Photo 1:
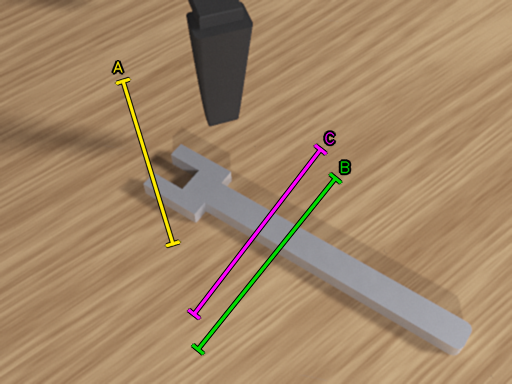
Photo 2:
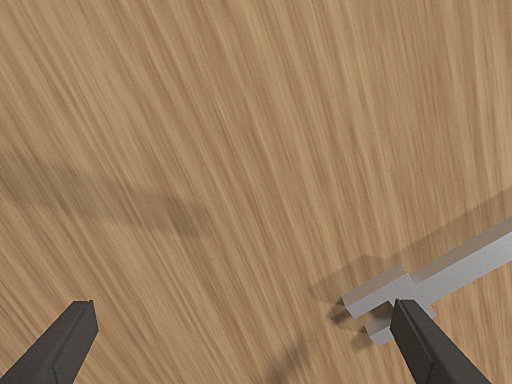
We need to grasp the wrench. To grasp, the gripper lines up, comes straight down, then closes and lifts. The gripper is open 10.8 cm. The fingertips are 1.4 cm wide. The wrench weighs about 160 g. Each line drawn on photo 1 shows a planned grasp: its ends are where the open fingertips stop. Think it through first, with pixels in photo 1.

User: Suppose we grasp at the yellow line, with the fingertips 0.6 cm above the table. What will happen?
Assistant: Open fingertips: (123, 81) and (172, 243)
Way in: clear.
The fingers overlap it by 0.2 cm from their tips.
They only catch its edge, so the first finger pushes it aside.
Answer: A finger catches its edge, and pushes it aside.
